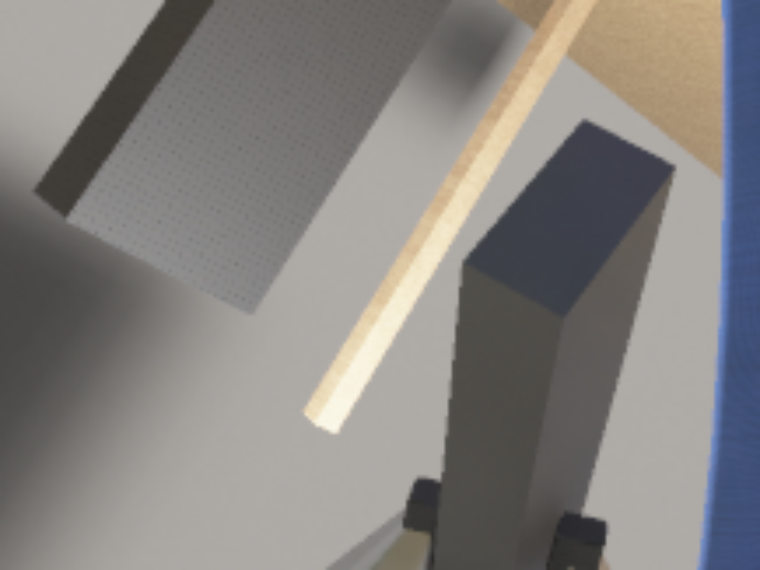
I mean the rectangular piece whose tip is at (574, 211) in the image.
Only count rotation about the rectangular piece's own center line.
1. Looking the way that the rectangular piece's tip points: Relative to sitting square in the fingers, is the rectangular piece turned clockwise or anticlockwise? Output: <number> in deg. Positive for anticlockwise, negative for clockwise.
18.7
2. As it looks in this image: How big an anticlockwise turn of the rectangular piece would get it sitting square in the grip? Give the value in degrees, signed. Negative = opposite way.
18.7
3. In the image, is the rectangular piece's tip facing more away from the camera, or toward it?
Toward
